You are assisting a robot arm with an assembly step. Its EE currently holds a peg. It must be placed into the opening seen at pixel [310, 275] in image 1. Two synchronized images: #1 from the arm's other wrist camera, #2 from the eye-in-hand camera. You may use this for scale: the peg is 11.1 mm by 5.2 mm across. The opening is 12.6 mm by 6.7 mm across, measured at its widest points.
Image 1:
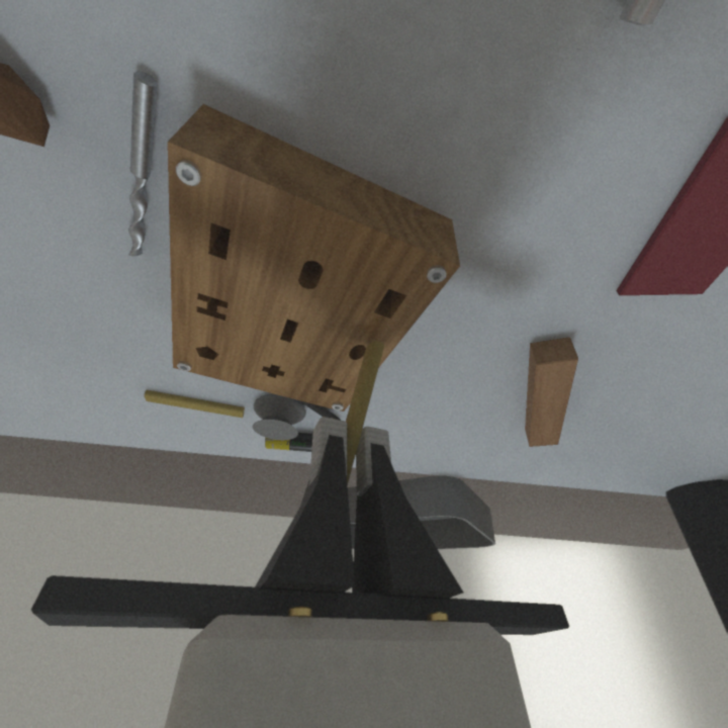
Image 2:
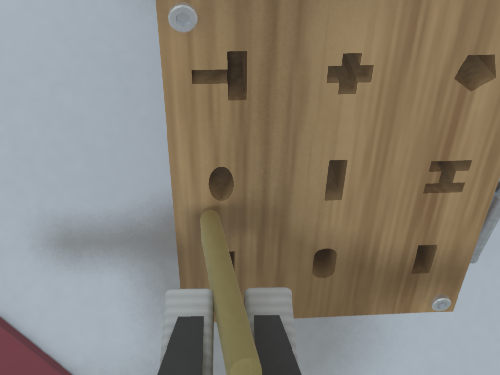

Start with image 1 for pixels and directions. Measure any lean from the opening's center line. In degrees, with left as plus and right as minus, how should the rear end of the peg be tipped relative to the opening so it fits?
-10°

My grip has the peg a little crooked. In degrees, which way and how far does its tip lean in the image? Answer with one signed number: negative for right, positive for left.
-10°

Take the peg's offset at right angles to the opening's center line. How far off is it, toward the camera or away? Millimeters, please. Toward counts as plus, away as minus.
-27.5 mm

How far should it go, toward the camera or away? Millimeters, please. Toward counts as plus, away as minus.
+27.5 mm

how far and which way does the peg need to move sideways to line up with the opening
26.7 mm left

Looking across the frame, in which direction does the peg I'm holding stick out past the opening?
To the right.

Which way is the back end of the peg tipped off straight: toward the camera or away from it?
The back end is tipped away from the camera.

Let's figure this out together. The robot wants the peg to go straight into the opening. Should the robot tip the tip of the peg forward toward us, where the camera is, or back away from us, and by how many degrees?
Back away from us, 17 degrees.
